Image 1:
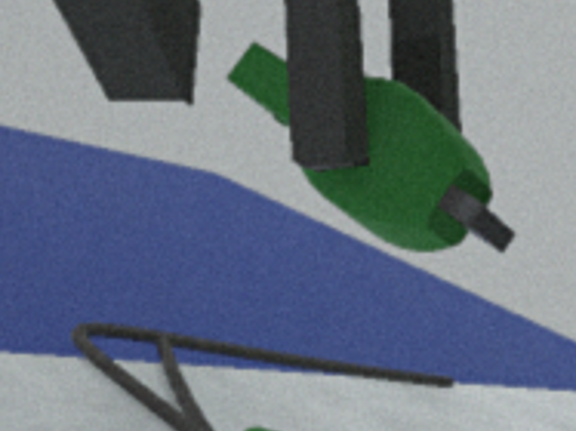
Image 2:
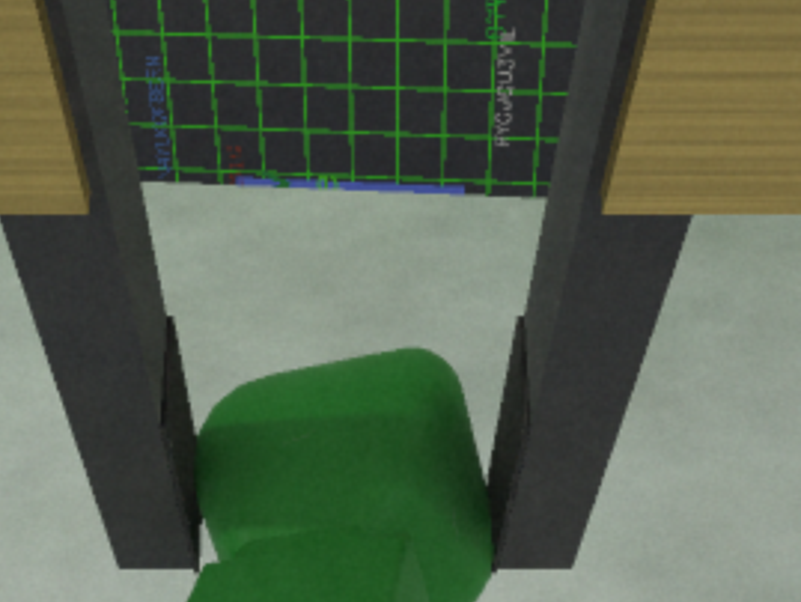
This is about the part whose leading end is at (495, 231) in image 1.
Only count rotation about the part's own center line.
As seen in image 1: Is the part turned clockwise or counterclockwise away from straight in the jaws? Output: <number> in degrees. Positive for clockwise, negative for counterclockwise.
15
